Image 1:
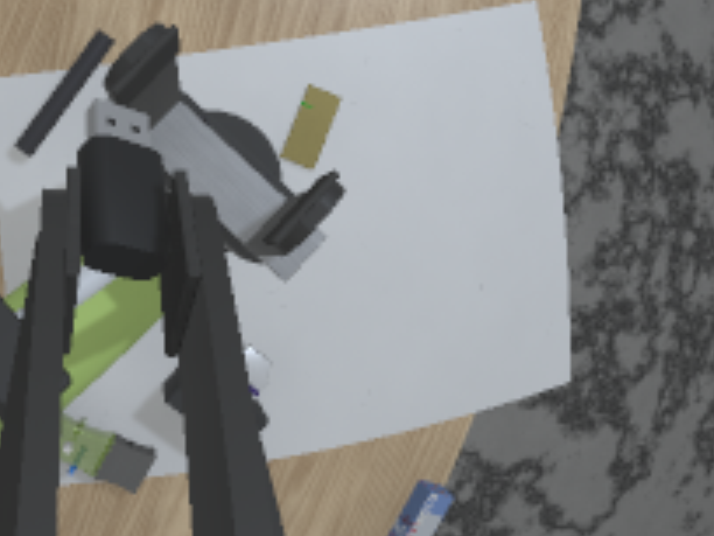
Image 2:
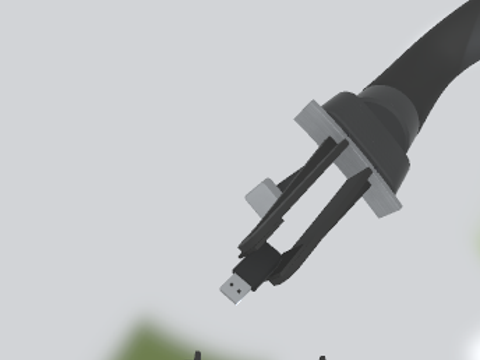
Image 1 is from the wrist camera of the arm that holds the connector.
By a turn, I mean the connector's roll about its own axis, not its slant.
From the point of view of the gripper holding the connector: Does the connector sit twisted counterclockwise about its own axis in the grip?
no
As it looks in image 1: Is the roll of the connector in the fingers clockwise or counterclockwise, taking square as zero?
clockwise
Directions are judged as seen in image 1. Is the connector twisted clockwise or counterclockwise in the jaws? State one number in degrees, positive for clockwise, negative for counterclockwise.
+22
